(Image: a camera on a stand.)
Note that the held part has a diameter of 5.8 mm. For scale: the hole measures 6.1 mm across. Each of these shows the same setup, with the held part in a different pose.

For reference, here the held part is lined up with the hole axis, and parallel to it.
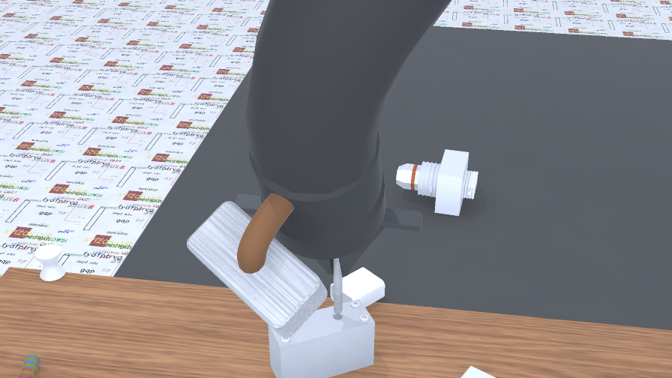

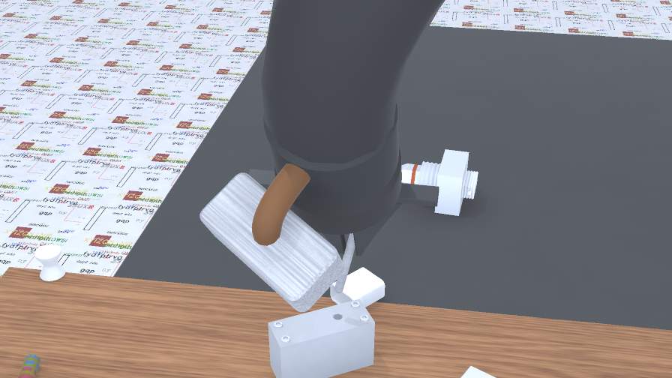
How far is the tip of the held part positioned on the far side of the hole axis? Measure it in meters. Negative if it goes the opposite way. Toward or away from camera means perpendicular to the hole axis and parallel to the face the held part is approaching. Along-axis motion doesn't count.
0.0000

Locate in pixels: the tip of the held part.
(338, 292)

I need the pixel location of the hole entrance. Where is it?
(337, 316)

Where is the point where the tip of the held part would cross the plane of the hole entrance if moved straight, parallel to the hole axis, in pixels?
(337, 316)

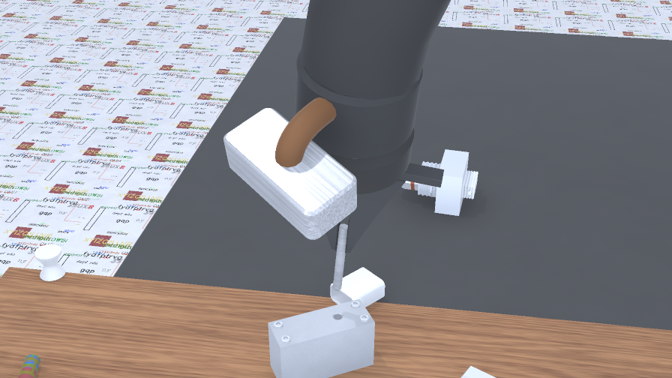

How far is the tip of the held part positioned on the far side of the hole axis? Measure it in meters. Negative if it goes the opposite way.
+0.0055

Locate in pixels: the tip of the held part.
(336, 289)

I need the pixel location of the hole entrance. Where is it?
(337, 316)

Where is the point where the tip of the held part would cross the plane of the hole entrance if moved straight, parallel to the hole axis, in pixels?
(336, 310)
